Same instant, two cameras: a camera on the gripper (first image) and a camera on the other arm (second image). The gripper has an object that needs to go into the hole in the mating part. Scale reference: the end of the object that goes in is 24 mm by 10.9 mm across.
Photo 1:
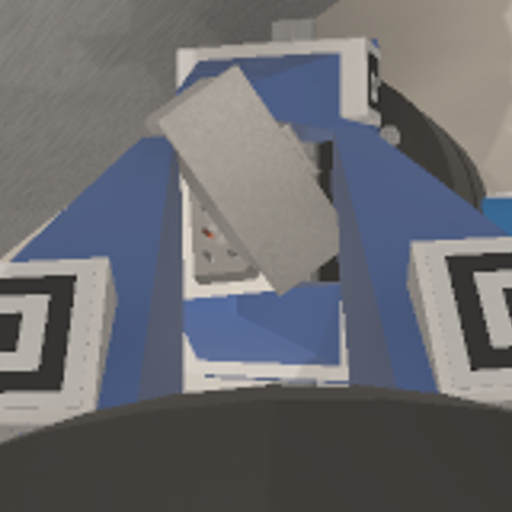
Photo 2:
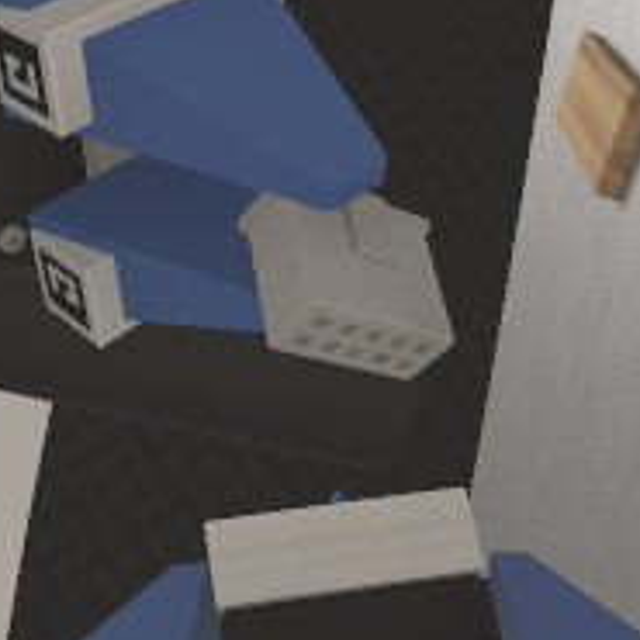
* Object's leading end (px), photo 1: (223, 168)
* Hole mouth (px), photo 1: (223, 211)
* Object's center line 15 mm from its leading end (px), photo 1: (246, 177)
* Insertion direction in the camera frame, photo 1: [-0.19, -0.16, 0.97]
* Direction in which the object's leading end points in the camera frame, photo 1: [-0.19, -0.16, 0.97]
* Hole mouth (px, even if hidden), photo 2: (332, 533)
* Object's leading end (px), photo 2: (364, 344)
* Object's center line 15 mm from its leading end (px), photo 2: (343, 257)
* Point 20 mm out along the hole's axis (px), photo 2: (303, 386)
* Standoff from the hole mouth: 28.4 mm
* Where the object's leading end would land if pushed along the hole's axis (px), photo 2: (408, 538)
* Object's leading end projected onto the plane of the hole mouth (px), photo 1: (191, 156)
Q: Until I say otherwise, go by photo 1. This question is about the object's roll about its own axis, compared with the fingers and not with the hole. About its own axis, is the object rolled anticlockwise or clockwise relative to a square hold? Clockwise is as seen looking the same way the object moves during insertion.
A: Anticlockwise
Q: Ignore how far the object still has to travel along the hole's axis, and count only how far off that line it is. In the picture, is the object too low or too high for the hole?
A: It's too high in the picture.
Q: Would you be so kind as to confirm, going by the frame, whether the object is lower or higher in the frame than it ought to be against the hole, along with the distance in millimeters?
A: Higher, 9.3 mm
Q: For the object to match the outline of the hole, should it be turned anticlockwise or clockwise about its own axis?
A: Clockwise
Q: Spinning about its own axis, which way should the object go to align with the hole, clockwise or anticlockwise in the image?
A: It should go clockwise.
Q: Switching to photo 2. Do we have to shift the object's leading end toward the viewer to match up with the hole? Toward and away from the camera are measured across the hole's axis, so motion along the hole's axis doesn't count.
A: Yes
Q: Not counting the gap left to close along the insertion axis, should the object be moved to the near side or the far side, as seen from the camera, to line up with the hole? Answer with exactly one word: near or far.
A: near
